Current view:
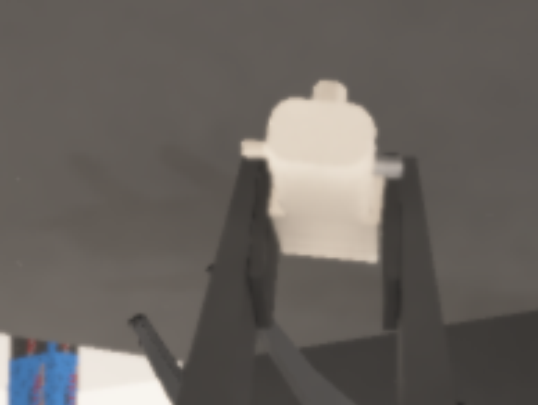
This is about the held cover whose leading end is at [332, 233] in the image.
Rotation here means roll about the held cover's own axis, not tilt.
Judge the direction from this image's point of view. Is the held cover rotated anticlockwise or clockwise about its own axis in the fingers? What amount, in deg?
clockwise, 5°
